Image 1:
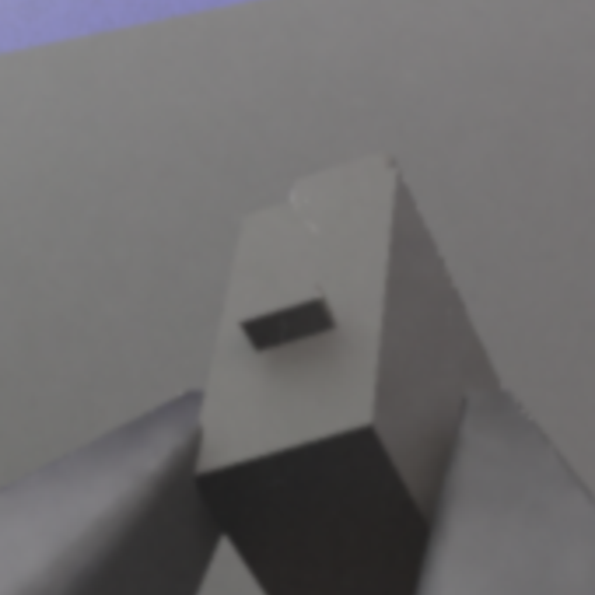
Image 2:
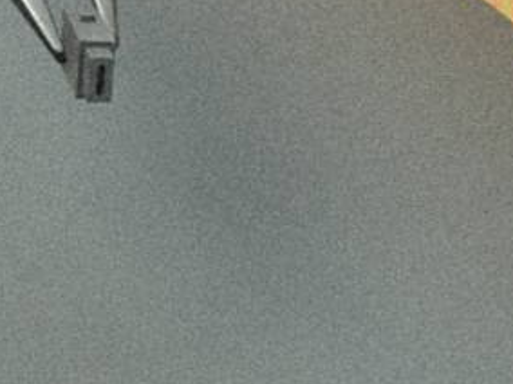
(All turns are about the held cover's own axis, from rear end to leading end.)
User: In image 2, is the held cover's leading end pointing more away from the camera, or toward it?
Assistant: Toward
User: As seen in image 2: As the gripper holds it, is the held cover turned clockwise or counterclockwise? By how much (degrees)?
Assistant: Clockwise, 19.3°
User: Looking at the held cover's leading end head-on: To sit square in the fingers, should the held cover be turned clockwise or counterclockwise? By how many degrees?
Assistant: Counterclockwise, 19.3°
